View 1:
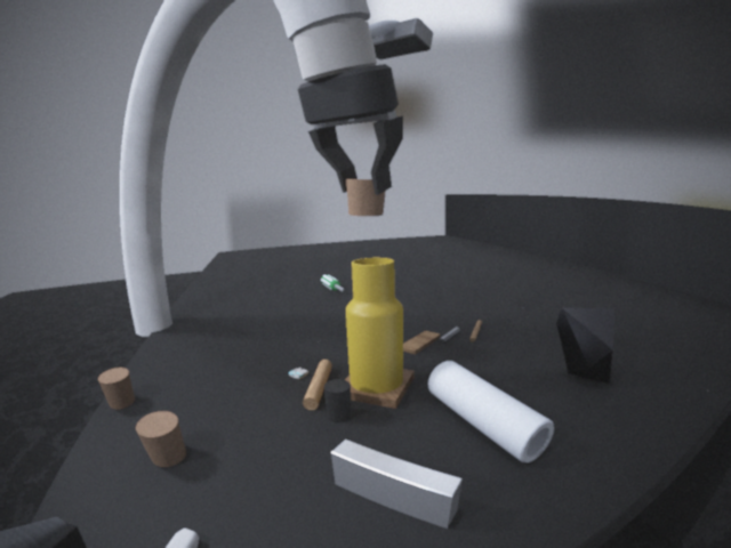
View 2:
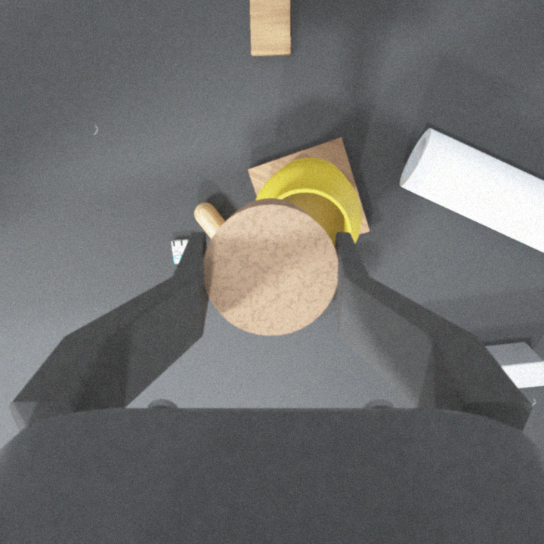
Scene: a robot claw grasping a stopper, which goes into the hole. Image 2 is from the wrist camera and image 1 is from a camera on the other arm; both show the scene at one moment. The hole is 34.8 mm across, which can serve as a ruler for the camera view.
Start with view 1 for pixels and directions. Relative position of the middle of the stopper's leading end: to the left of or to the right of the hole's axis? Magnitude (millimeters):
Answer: left, 5 mm

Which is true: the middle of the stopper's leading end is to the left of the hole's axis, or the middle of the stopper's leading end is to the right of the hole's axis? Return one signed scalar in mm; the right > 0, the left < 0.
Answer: -5

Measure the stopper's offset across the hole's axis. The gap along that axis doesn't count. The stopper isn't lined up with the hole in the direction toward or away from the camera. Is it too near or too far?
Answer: Too far

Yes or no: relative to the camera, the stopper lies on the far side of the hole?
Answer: Yes

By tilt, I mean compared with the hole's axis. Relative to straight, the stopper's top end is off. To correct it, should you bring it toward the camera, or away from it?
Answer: away

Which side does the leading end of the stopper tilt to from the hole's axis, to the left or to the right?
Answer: left
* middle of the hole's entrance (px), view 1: [372, 261]
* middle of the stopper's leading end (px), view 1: [365, 214]
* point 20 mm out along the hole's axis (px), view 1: [372, 239]
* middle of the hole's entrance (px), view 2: [305, 235]
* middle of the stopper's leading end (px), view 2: [270, 246]
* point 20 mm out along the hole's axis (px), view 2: [303, 245]
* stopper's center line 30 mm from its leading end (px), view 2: [270, 270]
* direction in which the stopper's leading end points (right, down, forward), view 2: [0.00, -0.26, 0.96]
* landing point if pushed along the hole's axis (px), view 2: [279, 225]
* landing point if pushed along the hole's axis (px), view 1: [367, 259]

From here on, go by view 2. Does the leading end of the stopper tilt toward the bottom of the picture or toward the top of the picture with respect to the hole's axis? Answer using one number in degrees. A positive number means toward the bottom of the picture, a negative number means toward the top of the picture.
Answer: -1

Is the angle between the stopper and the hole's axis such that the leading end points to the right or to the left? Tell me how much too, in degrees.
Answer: left, 5 degrees
